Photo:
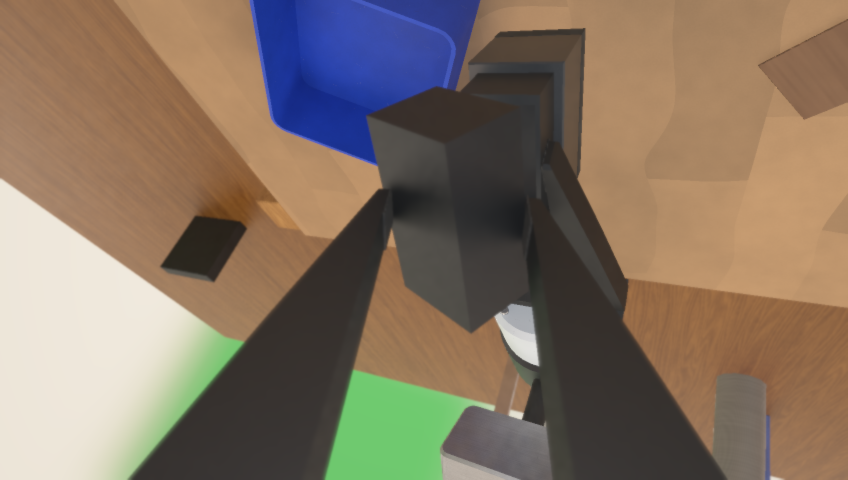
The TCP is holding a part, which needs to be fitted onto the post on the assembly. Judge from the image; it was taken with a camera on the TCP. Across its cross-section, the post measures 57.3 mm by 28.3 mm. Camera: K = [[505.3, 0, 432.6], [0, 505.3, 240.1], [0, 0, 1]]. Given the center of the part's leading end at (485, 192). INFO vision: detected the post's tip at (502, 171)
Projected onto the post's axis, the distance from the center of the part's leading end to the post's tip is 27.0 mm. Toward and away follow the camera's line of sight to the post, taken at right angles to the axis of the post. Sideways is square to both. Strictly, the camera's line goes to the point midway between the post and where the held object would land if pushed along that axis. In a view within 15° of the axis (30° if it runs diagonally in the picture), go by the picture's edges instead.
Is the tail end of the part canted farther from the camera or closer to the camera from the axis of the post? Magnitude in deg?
Farther, 15°

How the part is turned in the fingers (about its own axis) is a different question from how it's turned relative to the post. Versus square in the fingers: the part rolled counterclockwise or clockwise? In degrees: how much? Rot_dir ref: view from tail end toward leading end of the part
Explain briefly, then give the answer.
Across its leading end, its midline runs from (475, 95) to (492, 269)
Square in the fingers, that would run from (495, 103) to (477, 259)
So it's rolled about 14° counterclockwise
Final answer: Counterclockwise, 14°

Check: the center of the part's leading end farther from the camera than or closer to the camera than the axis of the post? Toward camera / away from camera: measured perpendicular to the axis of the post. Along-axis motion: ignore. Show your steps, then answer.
Leading end at (485, 192), post at (502, 171)
Gap along the axis ≈ 27.0 mm
Pushed straight on, it lands at (508, 153)
Its miss has a component of 18.3 px closer to the camera
Scale that way ≈ 2.42 px/mm
Offset = 18.3 / 2.42 = 7.6 mm
Final answer: Closer

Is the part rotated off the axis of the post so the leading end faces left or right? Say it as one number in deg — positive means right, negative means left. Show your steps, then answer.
Leading end at (485, 192)
20 mm back along its center line: (436, 219)
If it were straight, that would be at (463, 227)
The difference has a component of 27.0 px left
At about 3.43 px/mm, that's 27.0 / 3.43 = 7.9 mm
Its tail end leans asin(7.9 / 20) = 23° that way, so its leading end points right
Final answer: 23

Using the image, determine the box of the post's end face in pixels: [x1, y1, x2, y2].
[457, 94, 541, 240]

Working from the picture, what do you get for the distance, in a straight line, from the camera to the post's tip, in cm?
18.7 cm

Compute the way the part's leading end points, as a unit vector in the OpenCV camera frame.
[0.76, -0.46, 0.46]

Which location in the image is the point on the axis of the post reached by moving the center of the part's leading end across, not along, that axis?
(478, 210)

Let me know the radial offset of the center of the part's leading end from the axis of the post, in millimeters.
7.6 mm
